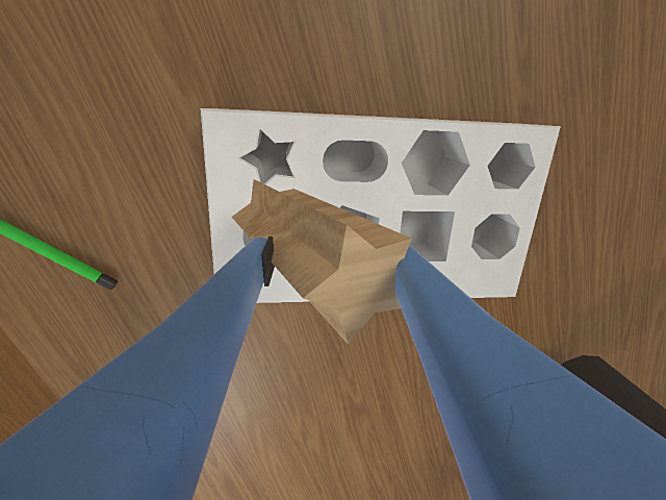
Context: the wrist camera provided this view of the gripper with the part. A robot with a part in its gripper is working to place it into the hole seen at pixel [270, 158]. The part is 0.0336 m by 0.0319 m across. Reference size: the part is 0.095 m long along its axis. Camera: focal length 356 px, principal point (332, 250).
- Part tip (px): (267, 212)
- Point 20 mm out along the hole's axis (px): (268, 163)
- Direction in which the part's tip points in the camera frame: [-0.43, -0.29, 0.86]
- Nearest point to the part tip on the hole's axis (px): (266, 174)
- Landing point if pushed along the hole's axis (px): (271, 188)
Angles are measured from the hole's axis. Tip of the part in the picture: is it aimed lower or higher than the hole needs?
lower
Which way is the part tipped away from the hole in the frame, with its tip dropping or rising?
dropping
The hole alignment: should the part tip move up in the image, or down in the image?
Up
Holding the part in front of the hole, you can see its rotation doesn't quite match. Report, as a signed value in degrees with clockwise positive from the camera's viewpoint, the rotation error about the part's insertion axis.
-3 degrees
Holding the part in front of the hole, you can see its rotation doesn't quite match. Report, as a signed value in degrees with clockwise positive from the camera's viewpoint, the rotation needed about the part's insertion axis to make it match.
+3 degrees
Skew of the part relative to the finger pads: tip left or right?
Left
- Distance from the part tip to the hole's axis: 18.5 mm
